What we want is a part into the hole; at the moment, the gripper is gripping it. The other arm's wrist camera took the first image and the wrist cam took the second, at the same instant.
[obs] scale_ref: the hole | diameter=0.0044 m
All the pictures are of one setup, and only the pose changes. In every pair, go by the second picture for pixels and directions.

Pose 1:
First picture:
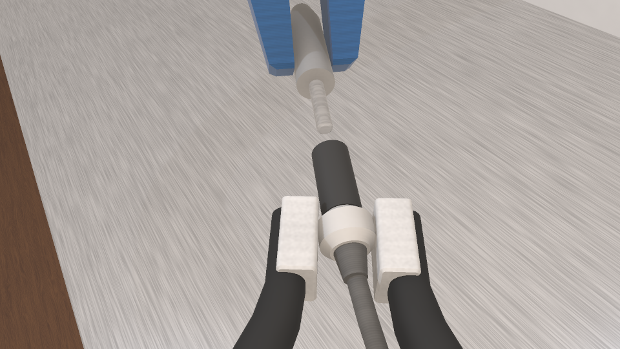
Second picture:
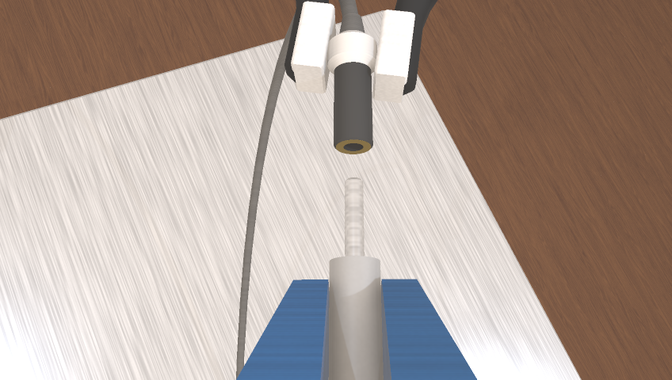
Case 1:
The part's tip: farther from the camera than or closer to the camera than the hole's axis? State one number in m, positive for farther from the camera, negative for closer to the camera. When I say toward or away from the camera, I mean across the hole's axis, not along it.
0.0000

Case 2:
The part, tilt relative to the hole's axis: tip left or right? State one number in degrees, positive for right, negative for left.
0.0

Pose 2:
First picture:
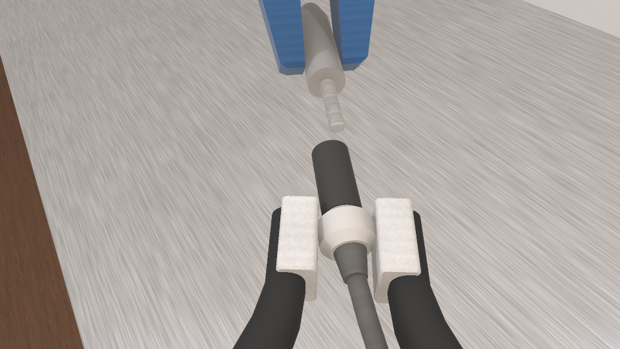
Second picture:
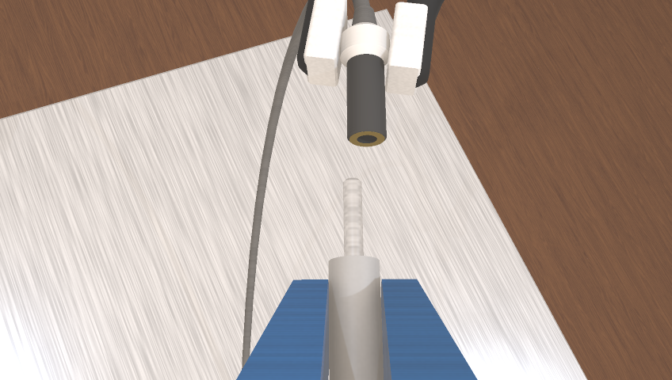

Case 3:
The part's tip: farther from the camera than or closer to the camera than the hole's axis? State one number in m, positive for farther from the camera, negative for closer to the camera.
+0.0012

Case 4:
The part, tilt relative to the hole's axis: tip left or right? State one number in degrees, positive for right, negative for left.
-0.5

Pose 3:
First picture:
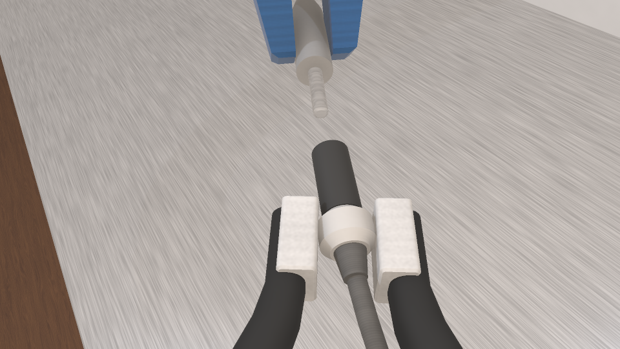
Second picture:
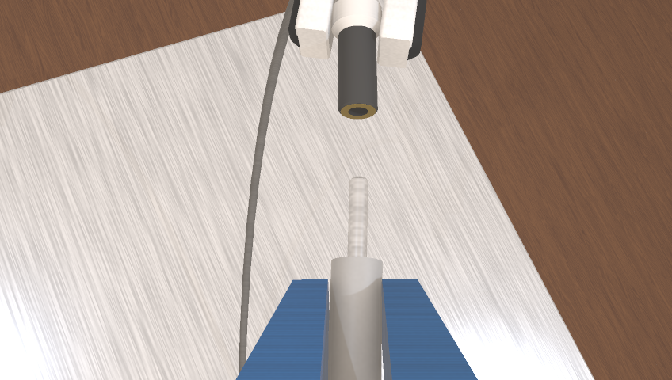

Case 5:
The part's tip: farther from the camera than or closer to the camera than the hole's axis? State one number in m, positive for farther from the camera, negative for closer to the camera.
+0.0014

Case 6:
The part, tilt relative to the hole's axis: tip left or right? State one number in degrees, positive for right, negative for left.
+2.1

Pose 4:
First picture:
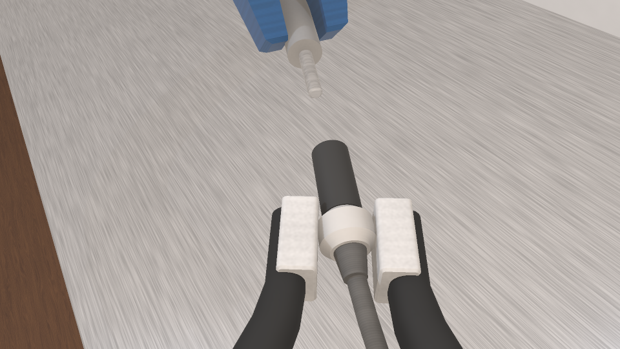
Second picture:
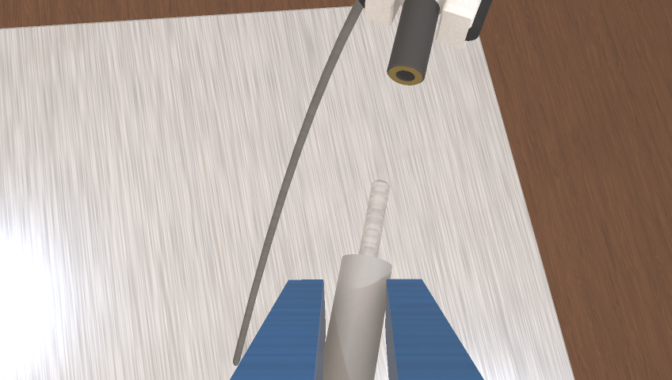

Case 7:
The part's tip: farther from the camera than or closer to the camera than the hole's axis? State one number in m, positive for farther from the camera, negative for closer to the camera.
+0.0030

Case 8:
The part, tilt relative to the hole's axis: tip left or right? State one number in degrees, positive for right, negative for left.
-2.8

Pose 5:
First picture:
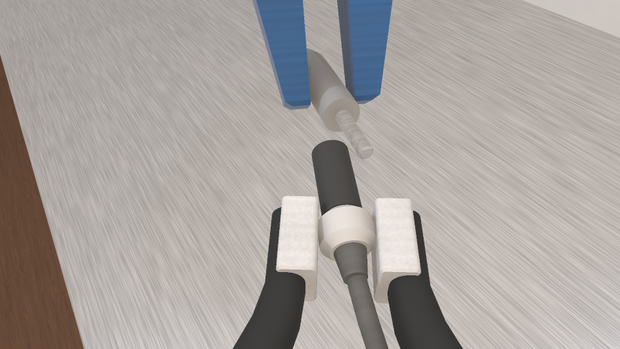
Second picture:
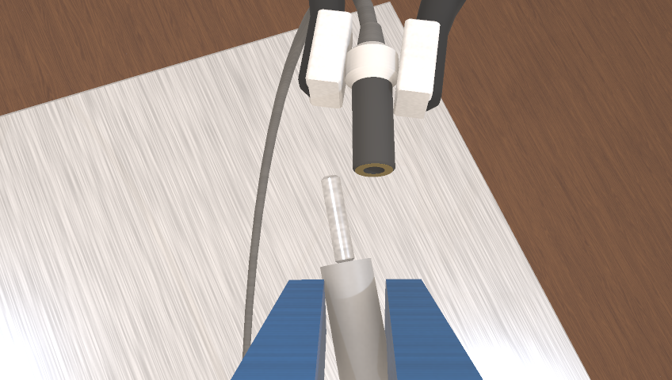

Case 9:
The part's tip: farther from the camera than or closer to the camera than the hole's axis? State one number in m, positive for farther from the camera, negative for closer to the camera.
+0.0021

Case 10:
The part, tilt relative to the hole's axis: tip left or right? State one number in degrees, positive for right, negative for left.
-9.8

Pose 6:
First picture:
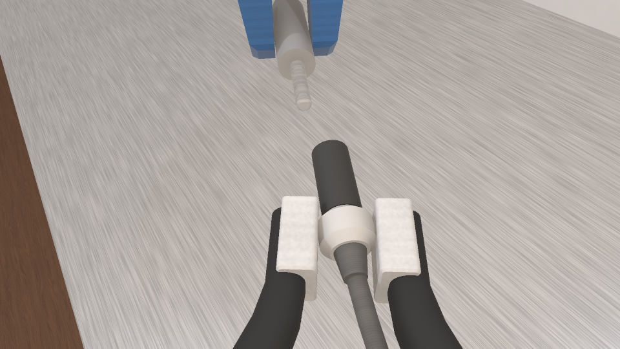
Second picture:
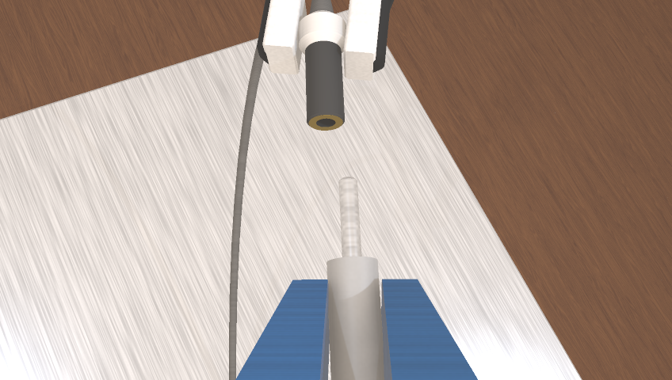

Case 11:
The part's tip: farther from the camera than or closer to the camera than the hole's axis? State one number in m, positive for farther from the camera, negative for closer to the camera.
-0.0021

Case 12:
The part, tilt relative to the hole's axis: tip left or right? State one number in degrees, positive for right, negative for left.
-0.1
